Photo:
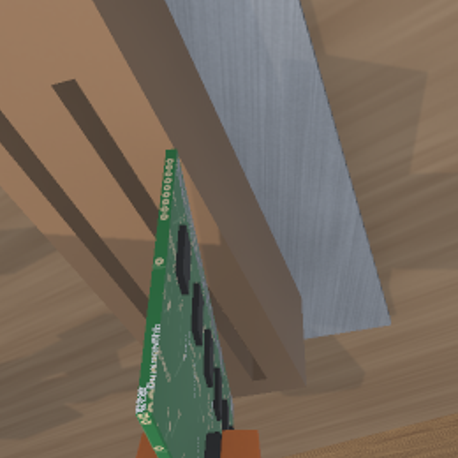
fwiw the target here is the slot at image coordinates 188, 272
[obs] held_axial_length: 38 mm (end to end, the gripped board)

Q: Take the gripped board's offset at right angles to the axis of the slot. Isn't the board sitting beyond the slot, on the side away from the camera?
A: Yes
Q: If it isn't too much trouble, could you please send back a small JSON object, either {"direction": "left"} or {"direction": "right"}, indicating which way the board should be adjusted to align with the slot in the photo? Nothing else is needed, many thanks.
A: {"direction": "left"}
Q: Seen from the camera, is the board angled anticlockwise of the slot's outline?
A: No
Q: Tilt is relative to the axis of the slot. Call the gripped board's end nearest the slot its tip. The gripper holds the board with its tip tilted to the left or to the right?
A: The tip is tilted to the left.
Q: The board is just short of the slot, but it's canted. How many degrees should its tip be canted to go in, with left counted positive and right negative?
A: -3°
